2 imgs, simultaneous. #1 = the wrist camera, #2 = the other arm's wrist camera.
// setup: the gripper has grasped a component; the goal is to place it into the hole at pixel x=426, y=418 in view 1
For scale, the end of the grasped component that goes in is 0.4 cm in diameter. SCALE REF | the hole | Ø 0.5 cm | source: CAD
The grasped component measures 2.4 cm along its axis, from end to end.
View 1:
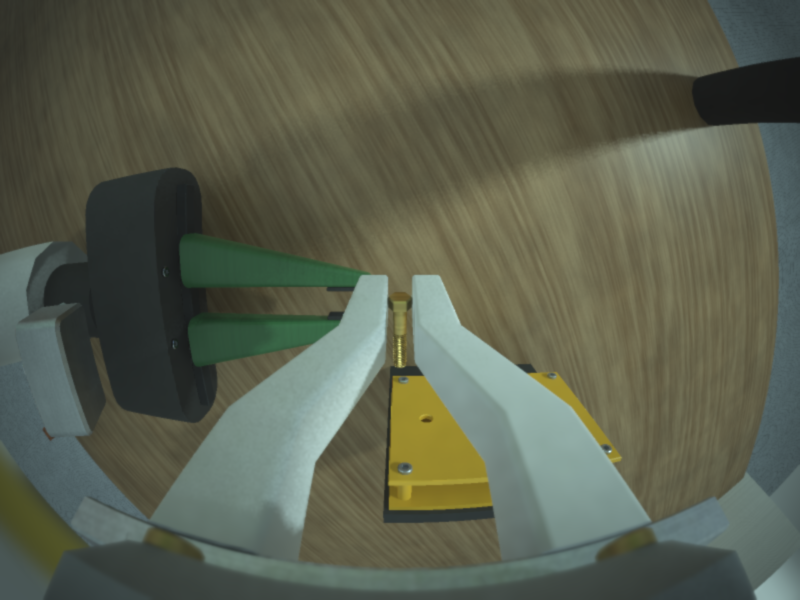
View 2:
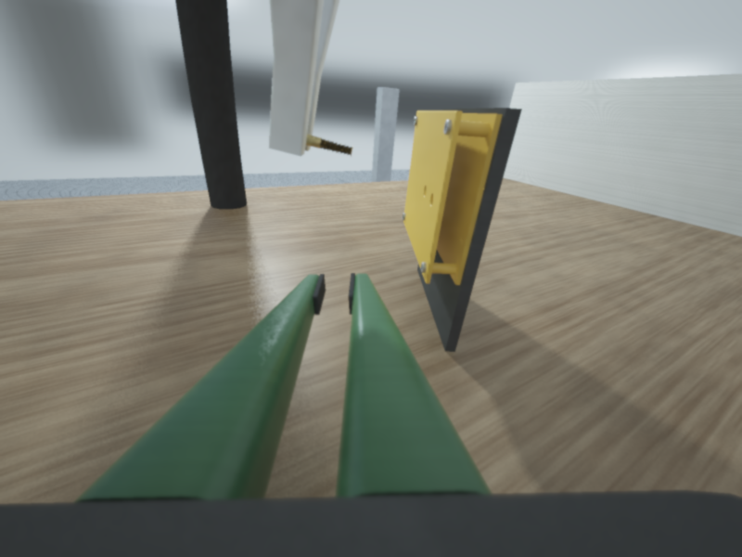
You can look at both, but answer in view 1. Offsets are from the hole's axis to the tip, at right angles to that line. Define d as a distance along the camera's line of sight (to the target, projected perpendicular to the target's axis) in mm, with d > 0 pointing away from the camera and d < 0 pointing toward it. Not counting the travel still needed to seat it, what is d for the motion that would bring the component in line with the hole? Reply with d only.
19.9
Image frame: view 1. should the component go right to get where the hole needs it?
yes
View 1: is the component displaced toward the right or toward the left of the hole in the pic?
toward the left
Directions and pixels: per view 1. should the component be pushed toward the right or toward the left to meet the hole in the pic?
toward the right
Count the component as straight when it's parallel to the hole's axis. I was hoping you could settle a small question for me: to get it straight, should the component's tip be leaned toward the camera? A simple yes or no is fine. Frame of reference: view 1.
Yes
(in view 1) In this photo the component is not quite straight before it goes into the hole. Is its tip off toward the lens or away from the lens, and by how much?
Away from the lens, 10.3°
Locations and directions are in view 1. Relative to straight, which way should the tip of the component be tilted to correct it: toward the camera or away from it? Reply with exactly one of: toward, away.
toward
